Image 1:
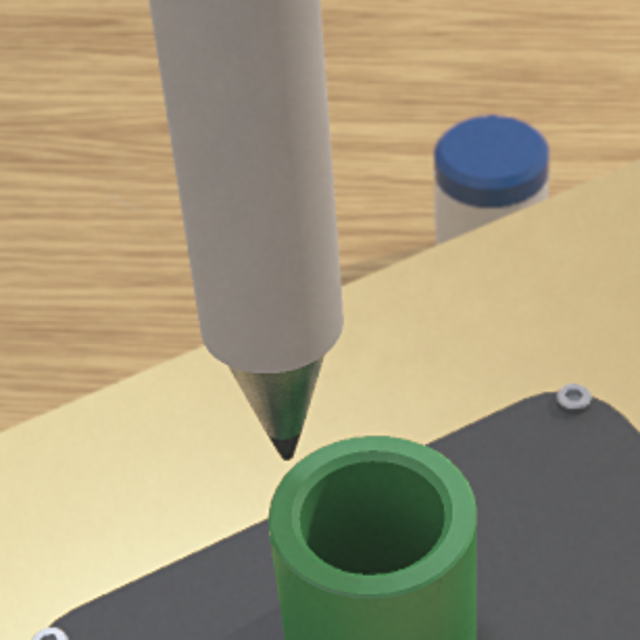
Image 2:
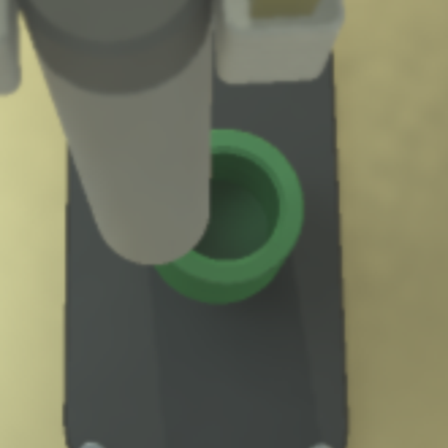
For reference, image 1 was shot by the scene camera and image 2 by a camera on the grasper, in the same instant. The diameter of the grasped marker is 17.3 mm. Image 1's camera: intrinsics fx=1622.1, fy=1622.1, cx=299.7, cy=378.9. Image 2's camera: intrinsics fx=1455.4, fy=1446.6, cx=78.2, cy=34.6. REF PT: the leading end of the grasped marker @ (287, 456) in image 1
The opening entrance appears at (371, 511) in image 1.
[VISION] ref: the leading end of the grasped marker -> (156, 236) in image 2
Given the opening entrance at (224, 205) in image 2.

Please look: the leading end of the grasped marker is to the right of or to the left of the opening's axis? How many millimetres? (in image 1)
10 mm left

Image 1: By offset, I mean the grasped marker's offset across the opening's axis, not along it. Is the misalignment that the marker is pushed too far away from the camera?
Yes

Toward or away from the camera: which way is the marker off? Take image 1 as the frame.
Away from the camera

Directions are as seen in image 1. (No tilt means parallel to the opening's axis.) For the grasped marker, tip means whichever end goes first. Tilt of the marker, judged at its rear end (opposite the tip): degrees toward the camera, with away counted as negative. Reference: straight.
-2.7°

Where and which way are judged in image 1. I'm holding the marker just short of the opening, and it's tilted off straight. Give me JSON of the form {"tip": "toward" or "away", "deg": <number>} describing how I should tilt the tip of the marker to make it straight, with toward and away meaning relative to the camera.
{"tip": "away", "deg": 2.7}
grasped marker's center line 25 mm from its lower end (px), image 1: (270, 311)
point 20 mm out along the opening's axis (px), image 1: (364, 405)
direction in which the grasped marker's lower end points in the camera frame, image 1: [0.07, 0.72, 0.69]
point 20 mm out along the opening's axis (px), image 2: (232, 182)
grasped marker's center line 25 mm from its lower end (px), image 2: (151, 205)
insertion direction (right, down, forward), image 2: [0.04, 0.29, 0.96]
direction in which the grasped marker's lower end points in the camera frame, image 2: [0.08, 0.32, 0.95]
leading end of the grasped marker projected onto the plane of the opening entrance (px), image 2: (156, 239)
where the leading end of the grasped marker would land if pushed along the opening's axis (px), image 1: (289, 471)
